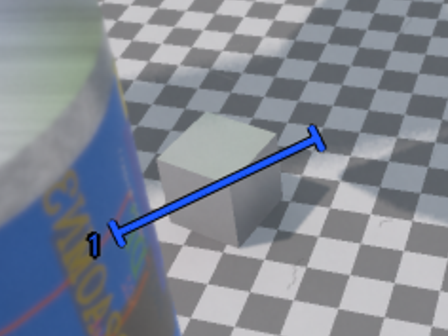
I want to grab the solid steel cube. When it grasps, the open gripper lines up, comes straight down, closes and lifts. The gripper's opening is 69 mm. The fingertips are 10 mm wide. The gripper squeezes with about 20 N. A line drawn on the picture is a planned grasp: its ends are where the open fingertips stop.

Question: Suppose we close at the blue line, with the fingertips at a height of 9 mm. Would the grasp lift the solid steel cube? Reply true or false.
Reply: true
